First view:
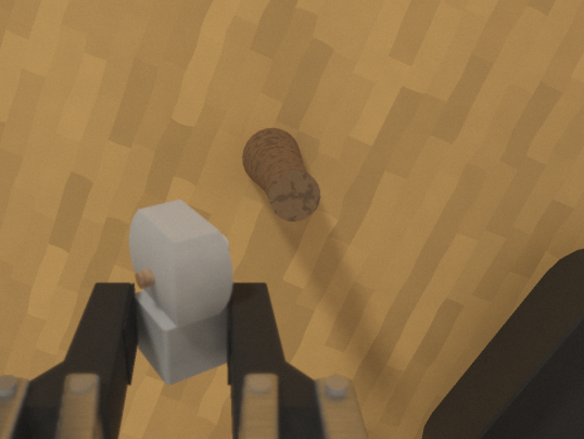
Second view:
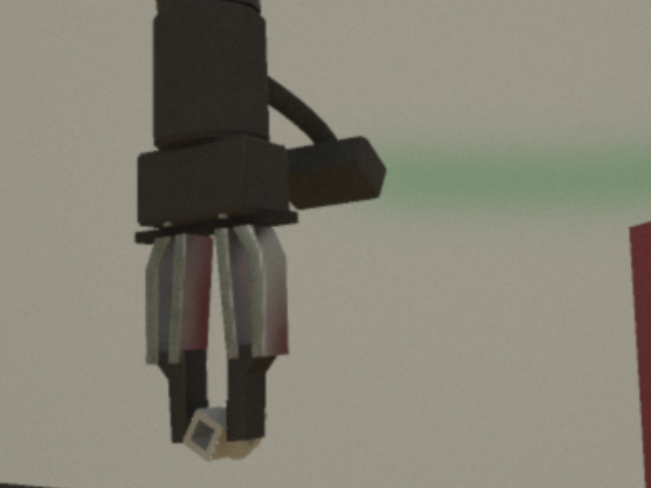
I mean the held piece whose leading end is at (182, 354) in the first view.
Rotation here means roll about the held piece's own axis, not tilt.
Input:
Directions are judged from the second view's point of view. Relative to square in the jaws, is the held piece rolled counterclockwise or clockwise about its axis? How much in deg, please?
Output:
clockwise, 30 degrees
